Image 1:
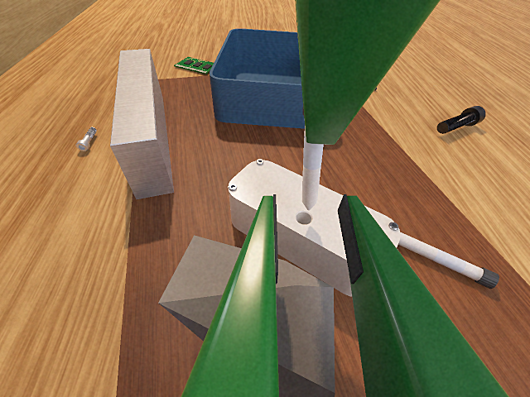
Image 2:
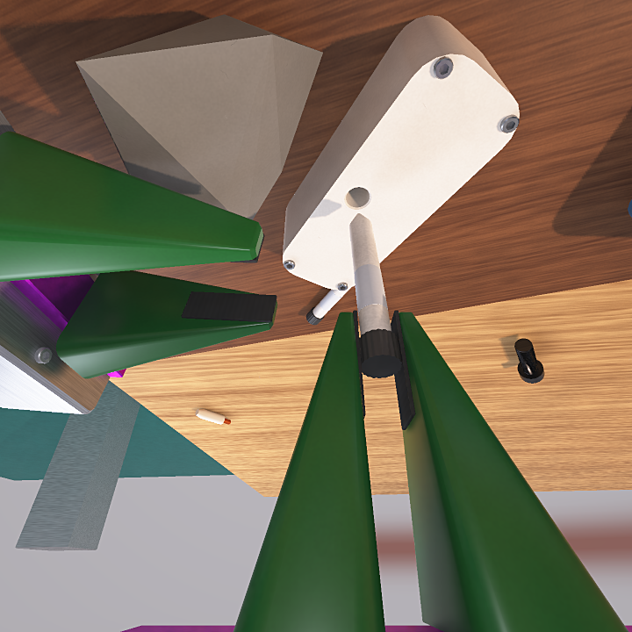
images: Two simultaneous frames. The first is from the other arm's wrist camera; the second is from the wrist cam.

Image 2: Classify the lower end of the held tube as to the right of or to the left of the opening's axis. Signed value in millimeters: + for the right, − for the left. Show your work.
Leading end at (358, 215), opening at (357, 198)
Gap along the axis ≈ 8.0 mm
Pushed straight in, it lands at (357, 201)
Its miss has a component of 0.8 px to the left
Scale that way ≈ 2.7 px/mm
Offset = 0.8 / 2.7 = 0.3 mm
Final answer: -0.3

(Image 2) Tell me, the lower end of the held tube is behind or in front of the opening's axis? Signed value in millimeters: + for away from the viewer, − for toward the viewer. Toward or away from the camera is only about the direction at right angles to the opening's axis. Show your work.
Image 2: leading end at (358, 215), opening at (357, 198)
Image 1: leading end at (308, 208), opening at (303, 217)
Let g be the gap along the axis, d the offset away from image 2's camera, and s the offset to the right in image 2
s ≈ -0.3 mm
In image 2 it looks 5.9 mm out along the axis: 0.6 g + 0.8 d = 5.9
In image 1 it looks 1.4 mm across the axis (right is positive): 0.91 d - 0.41 s = 1.4
Solving: g = 8.0 mm, d = 1.4 mm
Final answer: +1.4

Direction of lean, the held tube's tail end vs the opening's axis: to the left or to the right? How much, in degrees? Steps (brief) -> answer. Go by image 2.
Leading end at (358, 215)
50 mm back along its center line: (373, 317)
If it were straight, that would be at (371, 330)
The difference has a component of 3.8 px to the right
At about 3.67 px/mm, that's 3.8 / 3.67 = 1.0 mm
Its tail end leans asin(1.0 / 50) = 1° that way, so its leading end points to the left
Final answer: Right, 1°

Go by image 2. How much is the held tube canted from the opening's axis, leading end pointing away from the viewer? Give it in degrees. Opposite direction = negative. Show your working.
Leading end at (358, 215)
50 mm back along its center line: (373, 317)
If it were straight, that would be at (371, 330)
The difference has a component of 11.2 px toward the viewer
At about 2.02 px/mm, that's 11.2 / 2.02 = 5.5 mm
Its tail end leans asin(5.5 / 50) = 6° that way, so its leading end points away from the viewer
Final answer: +6
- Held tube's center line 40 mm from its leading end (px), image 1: (313, 150)
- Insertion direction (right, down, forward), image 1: [-0.04, 0.66, 0.75]
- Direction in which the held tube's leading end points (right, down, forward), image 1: [0.07, 0.66, 0.75]
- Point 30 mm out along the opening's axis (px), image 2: (364, 255)
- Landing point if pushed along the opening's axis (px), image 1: (306, 217)

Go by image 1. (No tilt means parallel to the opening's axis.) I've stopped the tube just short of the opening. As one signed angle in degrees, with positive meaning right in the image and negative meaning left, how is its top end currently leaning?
-6°

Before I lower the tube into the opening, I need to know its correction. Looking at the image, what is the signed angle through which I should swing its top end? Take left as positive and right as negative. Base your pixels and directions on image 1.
-6°
